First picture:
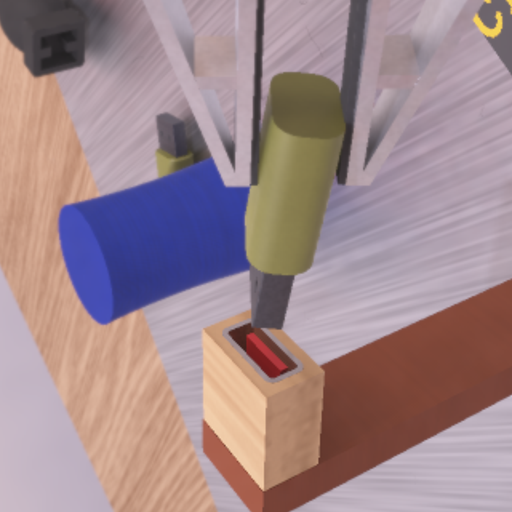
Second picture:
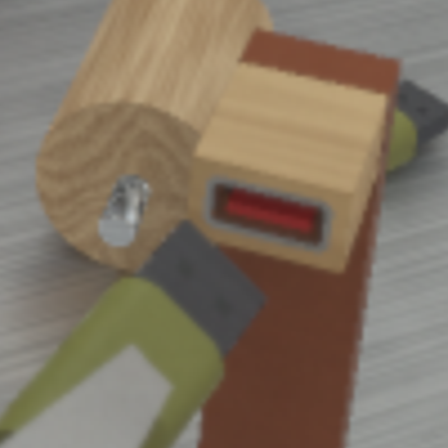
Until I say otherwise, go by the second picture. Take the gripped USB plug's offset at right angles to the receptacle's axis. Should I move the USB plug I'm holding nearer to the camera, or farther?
I should move it farther.
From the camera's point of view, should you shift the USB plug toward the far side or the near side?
The far side
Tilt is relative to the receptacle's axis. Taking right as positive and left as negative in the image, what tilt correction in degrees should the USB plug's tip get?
-10°
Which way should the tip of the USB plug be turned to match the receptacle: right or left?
Left
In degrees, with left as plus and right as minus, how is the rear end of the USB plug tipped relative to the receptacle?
+10°
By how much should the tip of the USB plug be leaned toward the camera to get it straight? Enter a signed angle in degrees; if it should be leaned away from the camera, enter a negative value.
-4°
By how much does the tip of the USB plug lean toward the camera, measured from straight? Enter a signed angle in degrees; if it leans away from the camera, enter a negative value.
4°
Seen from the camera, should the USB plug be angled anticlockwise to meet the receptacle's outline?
Yes
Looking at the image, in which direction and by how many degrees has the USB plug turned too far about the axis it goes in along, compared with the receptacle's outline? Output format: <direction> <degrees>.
clockwise 31
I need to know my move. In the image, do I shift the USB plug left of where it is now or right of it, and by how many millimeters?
Right of it, 2.7 mm
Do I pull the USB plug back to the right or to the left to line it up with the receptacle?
right
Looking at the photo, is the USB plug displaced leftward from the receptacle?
Yes
